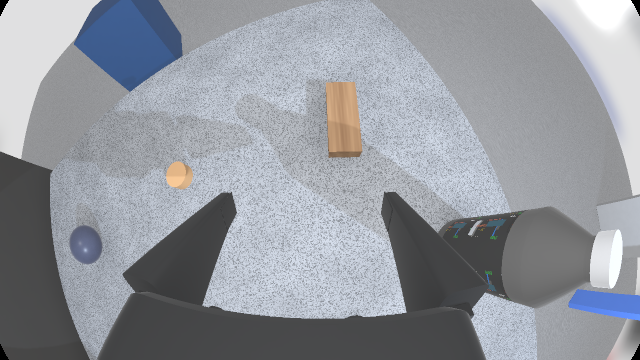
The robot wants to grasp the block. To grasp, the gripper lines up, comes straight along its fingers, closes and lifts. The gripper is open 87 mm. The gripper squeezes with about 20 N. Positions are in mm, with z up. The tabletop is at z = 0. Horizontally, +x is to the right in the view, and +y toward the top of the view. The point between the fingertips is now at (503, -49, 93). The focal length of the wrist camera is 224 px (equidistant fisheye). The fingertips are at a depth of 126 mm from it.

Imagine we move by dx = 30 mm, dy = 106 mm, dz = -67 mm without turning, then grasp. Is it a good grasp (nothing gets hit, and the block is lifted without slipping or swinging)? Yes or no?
No

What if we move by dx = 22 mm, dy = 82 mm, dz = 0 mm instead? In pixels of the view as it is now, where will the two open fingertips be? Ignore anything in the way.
(278, 83) and (401, 85)

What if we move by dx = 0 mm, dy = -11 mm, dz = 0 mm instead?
(233, 221) and (383, 222)

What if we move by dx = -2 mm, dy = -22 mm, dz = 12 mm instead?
(221, 240) and (385, 242)

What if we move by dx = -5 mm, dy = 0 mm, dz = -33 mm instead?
(244, 207) and (363, 207)
